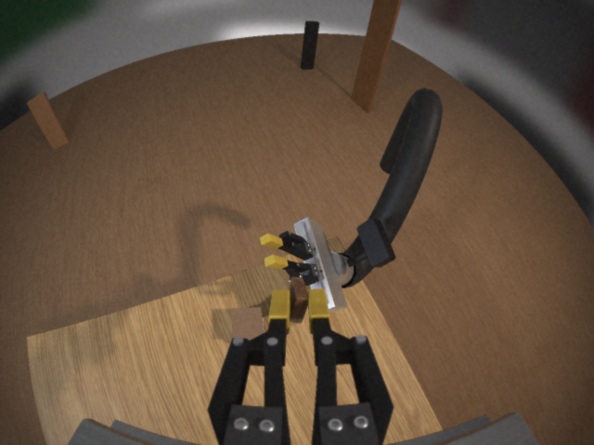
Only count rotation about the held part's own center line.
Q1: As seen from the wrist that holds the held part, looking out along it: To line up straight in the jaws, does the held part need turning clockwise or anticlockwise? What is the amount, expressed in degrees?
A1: Anticlockwise, 17 deg

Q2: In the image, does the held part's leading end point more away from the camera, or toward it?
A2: Away
